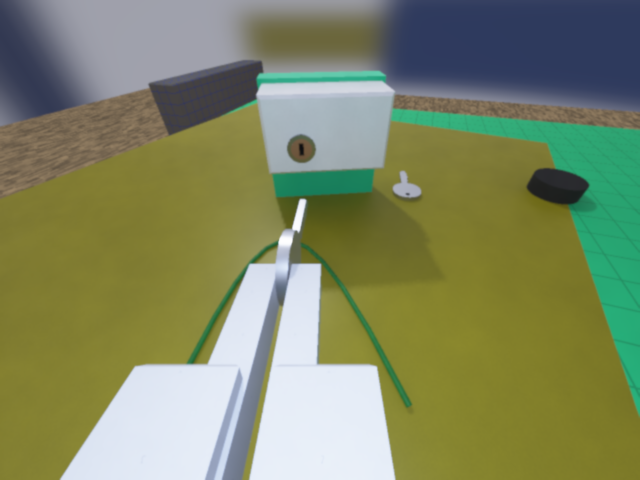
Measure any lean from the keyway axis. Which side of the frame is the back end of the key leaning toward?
Left

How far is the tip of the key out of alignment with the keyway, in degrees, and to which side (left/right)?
9.0 degrees, right

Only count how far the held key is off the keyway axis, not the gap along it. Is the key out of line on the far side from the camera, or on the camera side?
On the camera side, 3.7 mm.
